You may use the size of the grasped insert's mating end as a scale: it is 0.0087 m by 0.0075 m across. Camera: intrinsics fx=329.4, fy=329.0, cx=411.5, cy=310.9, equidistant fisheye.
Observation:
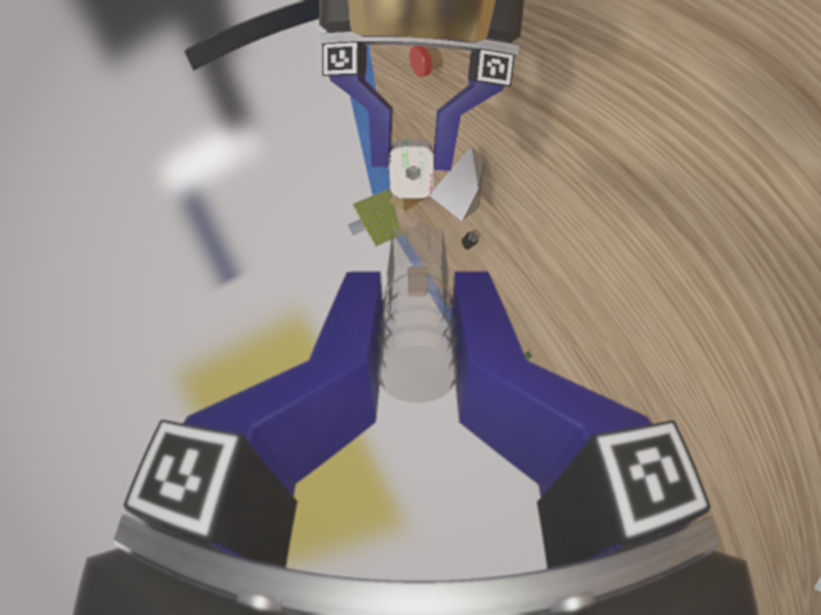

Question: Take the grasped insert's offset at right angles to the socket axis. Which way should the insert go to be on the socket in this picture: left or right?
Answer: left

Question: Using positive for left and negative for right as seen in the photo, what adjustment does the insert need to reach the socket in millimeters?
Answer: +2.3 mm

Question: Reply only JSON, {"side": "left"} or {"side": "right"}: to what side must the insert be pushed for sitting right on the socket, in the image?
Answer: {"side": "left"}
